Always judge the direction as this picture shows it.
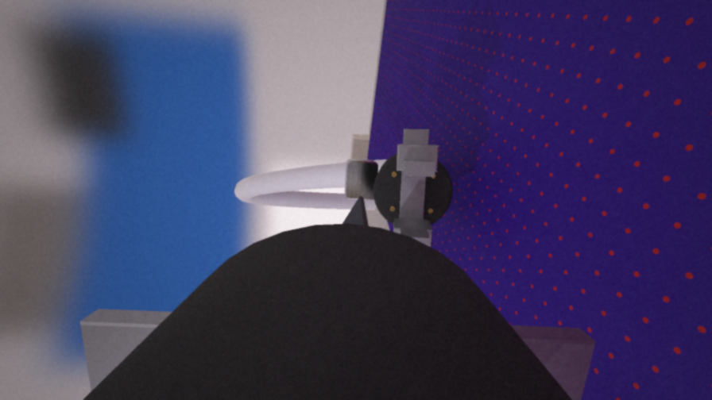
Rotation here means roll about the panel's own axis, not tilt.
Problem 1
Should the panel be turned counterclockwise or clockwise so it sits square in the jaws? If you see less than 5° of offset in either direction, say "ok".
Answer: counterclockwise
